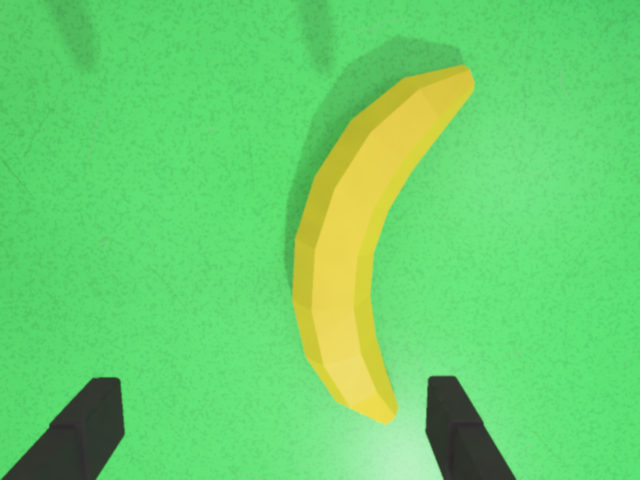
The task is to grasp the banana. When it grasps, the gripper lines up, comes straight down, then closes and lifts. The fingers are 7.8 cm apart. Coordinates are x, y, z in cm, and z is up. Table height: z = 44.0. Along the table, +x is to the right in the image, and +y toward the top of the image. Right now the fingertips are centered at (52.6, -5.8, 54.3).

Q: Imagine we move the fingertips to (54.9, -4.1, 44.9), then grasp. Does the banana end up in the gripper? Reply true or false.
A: true

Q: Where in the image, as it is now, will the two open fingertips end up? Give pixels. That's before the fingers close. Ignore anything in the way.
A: (255, 258) and (433, 258)

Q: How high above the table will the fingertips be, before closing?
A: 0.9 cm
